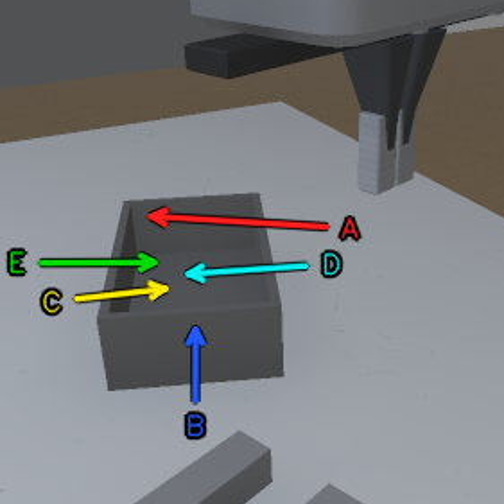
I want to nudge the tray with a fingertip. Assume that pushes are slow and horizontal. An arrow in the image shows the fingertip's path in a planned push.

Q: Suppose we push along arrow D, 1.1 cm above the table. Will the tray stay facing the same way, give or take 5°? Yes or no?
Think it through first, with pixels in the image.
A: The push goes from [305, 265] to [188, 273].
In the image, it goes mostly left.
The center of mass is at [194, 286].
The push's line passes above the center of mass.
Pushing left, above the center of mass, turns it counterclockwise.
Answer: No
